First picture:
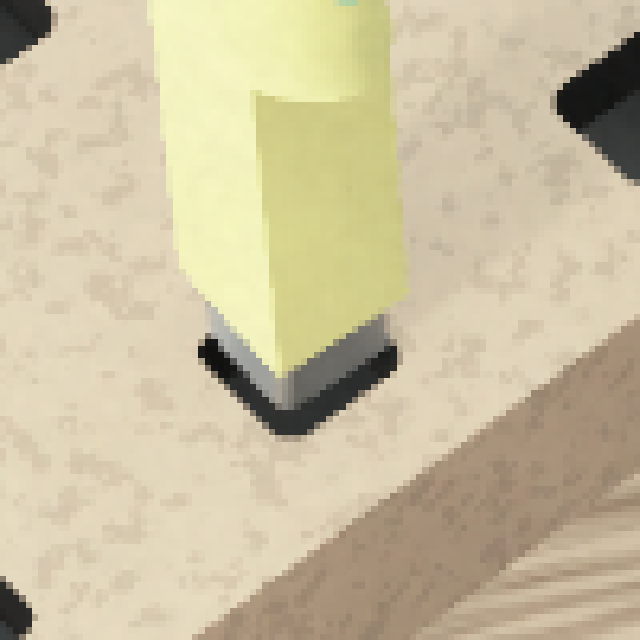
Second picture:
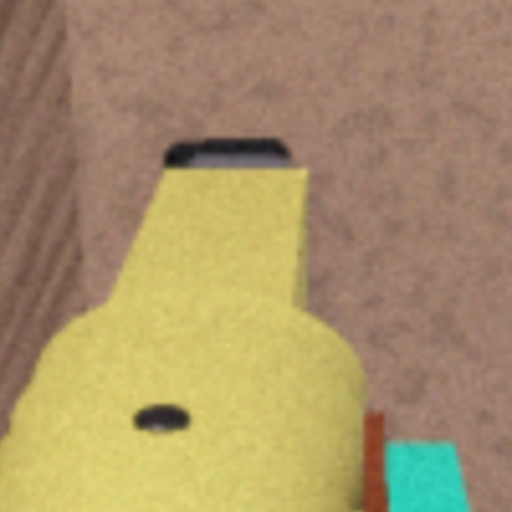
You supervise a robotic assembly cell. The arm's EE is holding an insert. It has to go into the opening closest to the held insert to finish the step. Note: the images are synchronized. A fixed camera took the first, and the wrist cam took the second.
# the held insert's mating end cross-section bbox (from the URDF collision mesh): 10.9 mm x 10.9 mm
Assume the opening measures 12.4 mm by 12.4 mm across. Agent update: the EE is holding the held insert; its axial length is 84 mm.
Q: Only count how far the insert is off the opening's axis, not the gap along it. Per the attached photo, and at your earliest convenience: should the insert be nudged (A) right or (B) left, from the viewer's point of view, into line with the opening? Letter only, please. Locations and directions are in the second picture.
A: B
